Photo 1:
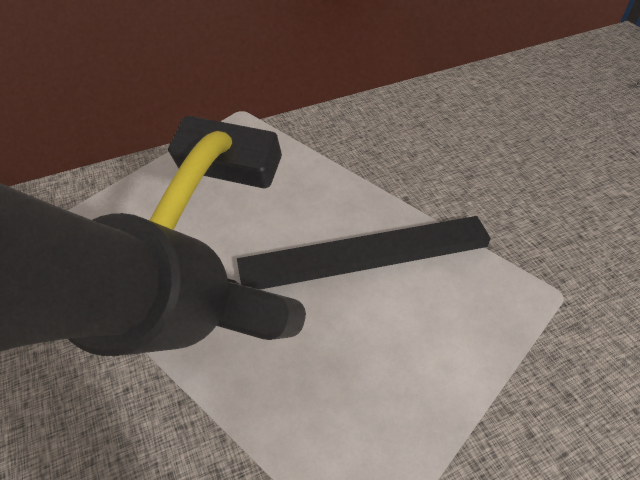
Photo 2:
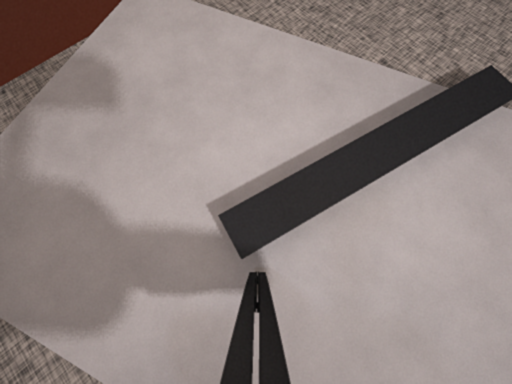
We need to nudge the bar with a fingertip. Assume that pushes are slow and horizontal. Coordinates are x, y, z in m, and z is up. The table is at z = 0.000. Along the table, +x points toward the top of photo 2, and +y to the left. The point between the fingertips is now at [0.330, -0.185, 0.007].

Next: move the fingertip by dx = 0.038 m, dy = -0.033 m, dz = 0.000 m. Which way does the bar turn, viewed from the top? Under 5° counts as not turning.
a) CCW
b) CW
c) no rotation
c
